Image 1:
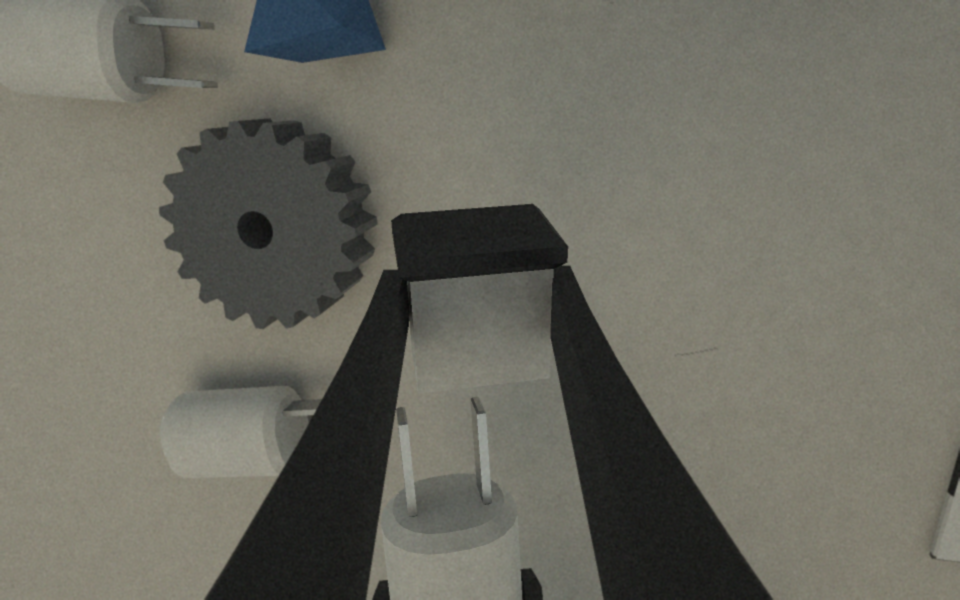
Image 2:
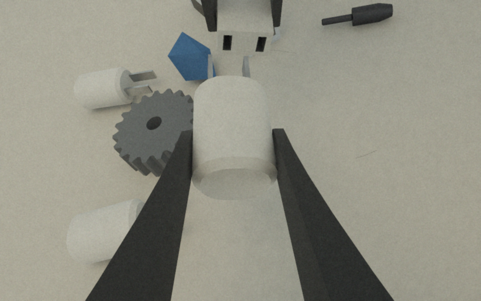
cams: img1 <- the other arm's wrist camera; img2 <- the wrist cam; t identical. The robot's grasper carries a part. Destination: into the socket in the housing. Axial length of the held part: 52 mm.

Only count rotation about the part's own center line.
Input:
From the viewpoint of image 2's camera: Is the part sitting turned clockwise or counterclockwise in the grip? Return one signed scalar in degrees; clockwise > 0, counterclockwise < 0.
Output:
6
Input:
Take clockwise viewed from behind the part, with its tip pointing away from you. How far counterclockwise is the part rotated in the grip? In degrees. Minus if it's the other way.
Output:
-6
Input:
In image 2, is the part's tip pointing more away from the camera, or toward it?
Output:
away
